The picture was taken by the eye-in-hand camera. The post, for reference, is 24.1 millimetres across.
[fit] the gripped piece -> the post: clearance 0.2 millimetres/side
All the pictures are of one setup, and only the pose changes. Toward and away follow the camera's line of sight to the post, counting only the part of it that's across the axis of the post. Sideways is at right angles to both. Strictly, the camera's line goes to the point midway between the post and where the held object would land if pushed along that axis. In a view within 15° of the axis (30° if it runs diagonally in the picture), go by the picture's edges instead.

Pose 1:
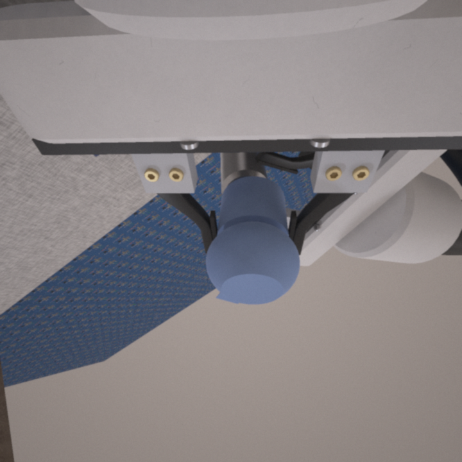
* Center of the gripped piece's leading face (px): (252, 201)
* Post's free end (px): (245, 192)
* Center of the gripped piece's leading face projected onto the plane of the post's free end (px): (251, 190)

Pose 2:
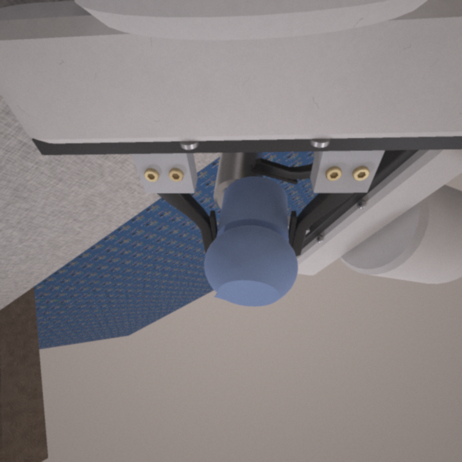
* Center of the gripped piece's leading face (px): (254, 200)
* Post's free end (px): (238, 201)
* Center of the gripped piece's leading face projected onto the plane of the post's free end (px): (254, 199)

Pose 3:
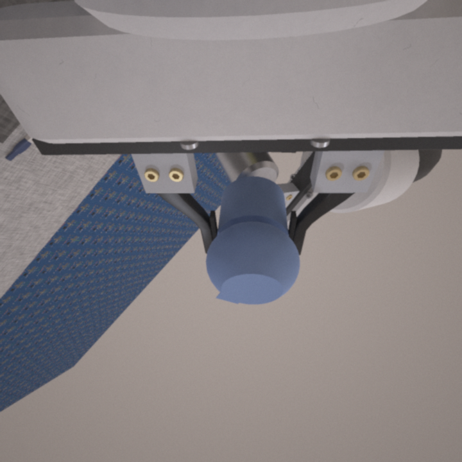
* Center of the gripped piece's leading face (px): (252, 201)
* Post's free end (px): (258, 183)
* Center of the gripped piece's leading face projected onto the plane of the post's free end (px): (246, 189)

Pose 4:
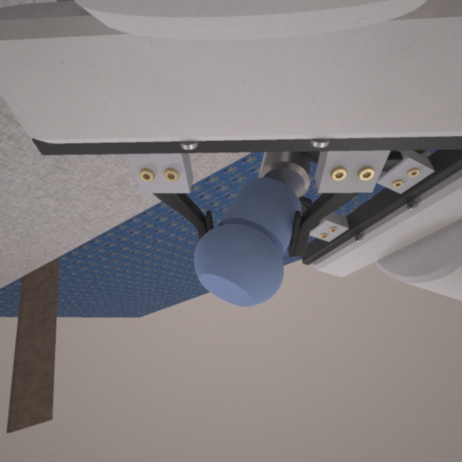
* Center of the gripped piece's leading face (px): (269, 202)
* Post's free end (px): (282, 185)
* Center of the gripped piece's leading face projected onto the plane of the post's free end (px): (271, 190)

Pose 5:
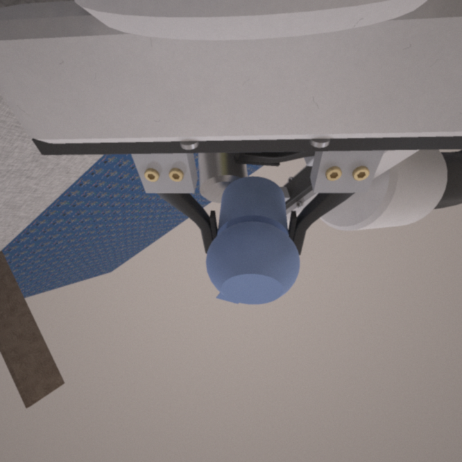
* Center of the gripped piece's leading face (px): (252, 201)
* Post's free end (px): (224, 193)
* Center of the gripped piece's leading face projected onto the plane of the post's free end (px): (251, 190)

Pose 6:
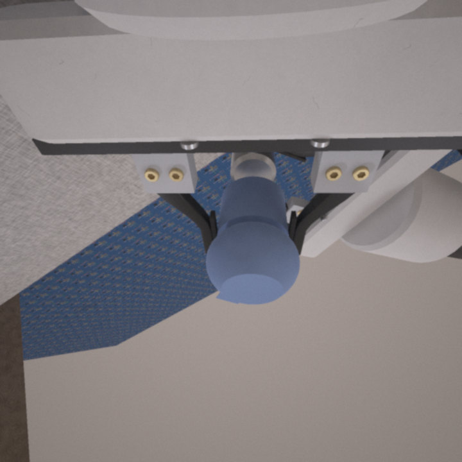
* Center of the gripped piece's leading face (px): (252, 201)
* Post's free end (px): (253, 175)
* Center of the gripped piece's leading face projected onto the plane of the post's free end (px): (253, 175)

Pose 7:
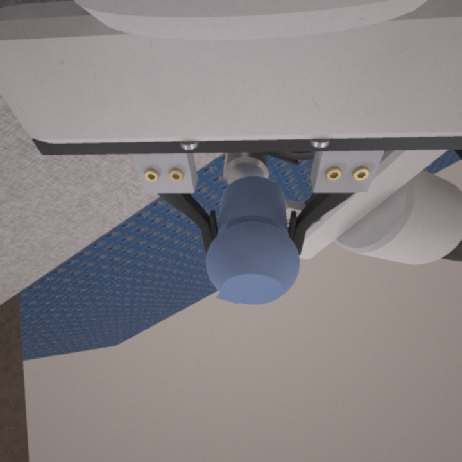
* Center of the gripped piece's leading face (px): (252, 201)
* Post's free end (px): (245, 178)
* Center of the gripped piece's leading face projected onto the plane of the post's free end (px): (253, 176)

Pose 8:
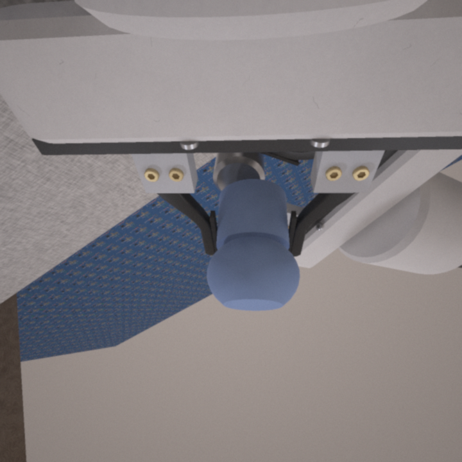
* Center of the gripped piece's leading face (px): (252, 198)
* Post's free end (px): (238, 181)
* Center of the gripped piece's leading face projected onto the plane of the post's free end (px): (252, 187)
